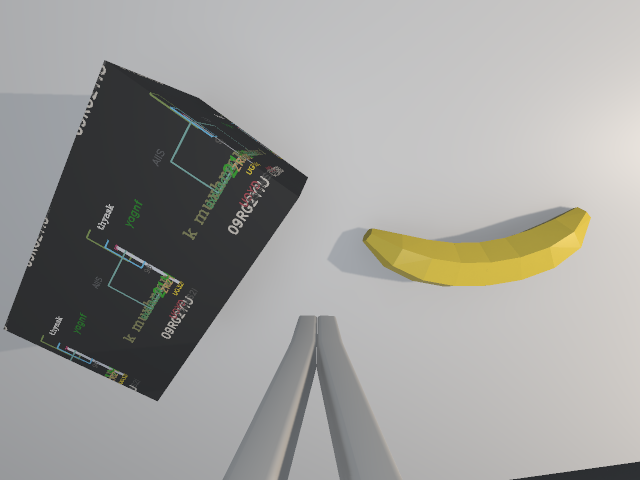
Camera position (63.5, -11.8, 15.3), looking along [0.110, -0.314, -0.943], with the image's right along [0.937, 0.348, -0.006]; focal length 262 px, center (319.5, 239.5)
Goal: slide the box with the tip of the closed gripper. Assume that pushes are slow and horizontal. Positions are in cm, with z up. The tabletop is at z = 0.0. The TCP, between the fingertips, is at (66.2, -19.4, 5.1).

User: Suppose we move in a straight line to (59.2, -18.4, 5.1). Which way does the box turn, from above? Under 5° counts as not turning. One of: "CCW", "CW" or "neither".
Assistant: neither

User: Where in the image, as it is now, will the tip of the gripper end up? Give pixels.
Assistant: (173, 264)

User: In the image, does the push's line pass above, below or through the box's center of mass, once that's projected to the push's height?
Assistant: Through it

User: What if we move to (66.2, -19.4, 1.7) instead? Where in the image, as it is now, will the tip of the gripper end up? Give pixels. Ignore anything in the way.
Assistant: (318, 292)
